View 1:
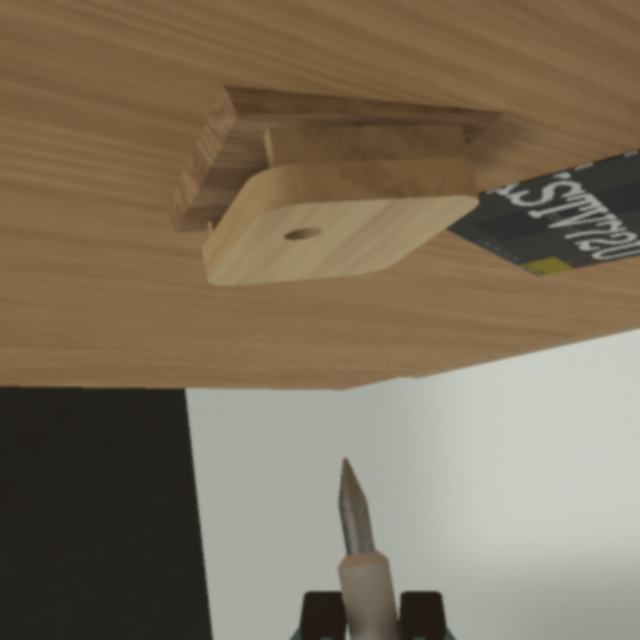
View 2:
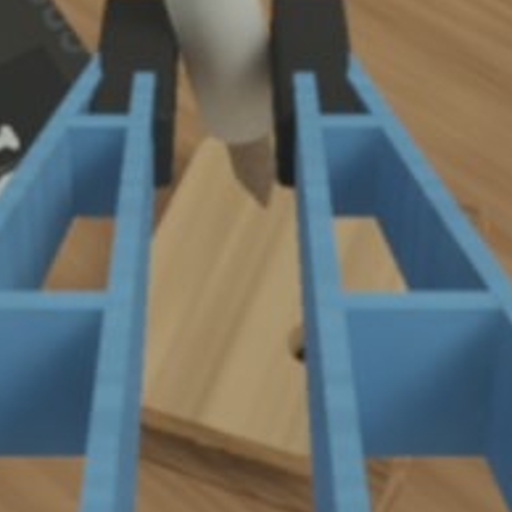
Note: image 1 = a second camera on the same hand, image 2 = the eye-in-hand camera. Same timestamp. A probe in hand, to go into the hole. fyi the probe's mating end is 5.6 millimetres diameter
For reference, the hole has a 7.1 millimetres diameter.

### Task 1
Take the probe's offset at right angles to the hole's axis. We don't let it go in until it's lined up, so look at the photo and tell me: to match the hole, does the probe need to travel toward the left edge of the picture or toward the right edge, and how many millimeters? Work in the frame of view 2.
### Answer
Toward the right edge, 1.5 mm
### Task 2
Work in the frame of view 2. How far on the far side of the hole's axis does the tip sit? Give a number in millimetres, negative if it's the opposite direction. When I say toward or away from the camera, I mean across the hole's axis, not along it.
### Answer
-3.6
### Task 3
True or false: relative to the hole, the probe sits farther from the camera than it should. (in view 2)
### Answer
False
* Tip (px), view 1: (344, 457)
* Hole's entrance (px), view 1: (303, 234)
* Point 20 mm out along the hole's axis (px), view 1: (321, 344)
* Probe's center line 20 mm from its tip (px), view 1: (362, 562)
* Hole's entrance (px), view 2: (310, 342)
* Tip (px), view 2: (265, 206)
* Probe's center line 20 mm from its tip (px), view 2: (240, 109)
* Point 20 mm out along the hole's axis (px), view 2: (292, 270)
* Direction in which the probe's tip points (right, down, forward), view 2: [0.17, 0.67, 0.72]
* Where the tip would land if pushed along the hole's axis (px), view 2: (306, 365)
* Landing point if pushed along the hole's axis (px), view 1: (305, 227)
